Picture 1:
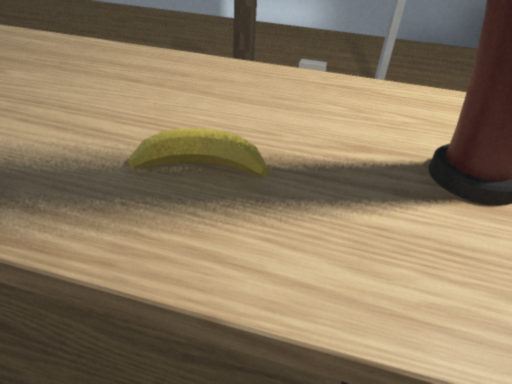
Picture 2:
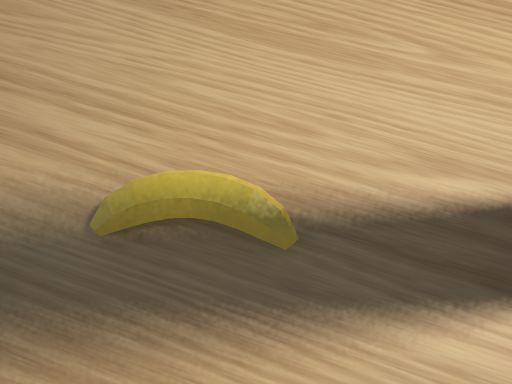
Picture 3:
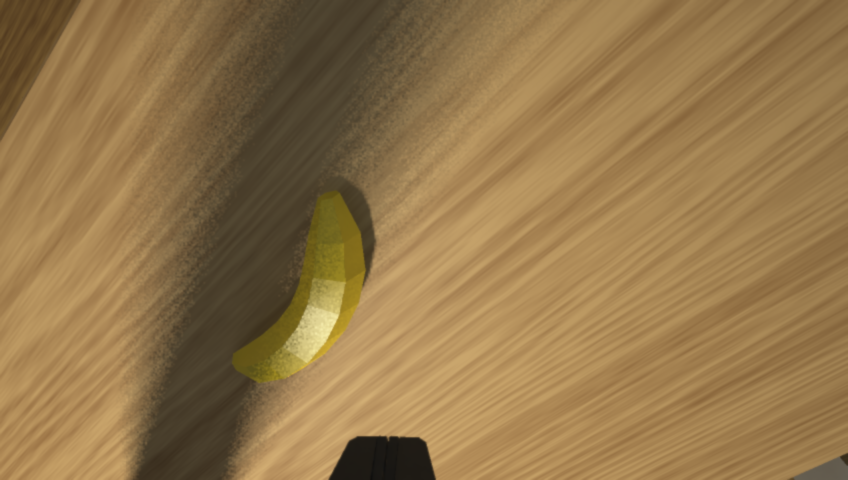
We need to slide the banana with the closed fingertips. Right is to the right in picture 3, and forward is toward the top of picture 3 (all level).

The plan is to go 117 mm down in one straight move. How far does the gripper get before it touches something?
All the way
